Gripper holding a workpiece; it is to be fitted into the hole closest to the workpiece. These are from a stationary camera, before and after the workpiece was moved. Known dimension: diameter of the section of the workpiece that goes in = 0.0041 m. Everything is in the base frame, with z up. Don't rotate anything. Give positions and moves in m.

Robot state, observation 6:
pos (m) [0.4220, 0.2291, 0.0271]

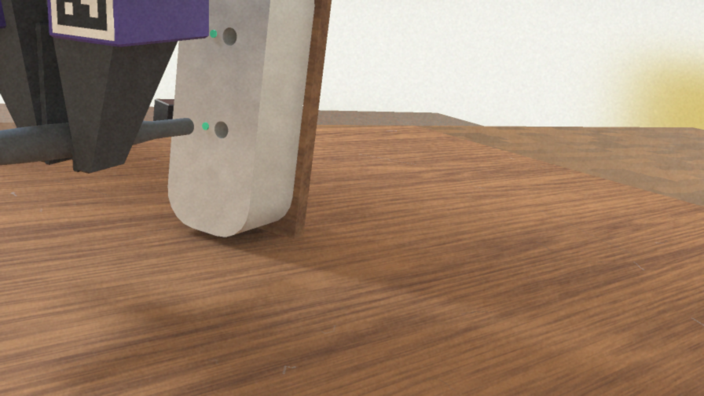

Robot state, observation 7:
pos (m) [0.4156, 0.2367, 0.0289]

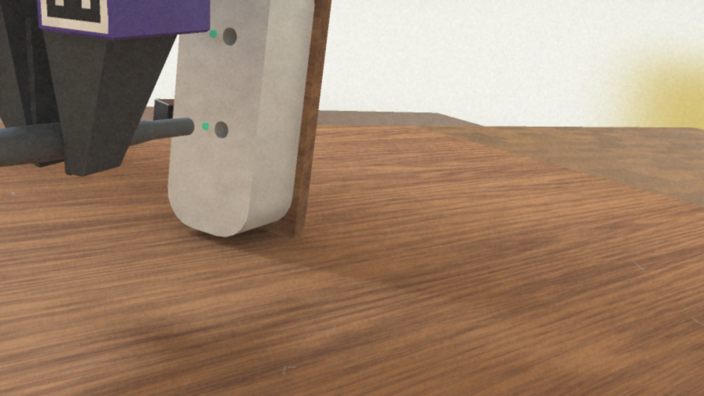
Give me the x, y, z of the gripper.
[0.4156, 0.2367, 0.0289]
